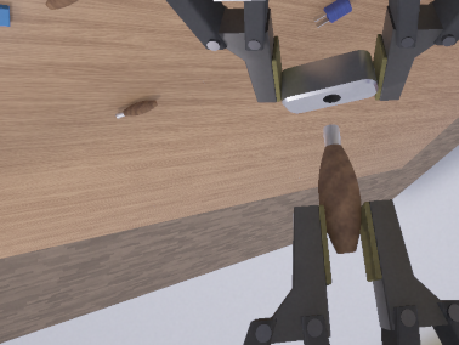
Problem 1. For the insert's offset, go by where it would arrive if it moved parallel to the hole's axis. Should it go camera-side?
Yes.
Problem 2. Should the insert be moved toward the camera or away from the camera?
toward the camera
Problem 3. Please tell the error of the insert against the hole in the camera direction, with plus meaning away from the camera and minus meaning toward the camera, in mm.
+3.9 mm
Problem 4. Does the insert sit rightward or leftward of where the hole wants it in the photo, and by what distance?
Leftward, 2.0 mm
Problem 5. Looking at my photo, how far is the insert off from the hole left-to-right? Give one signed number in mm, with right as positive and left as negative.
-2.0 mm
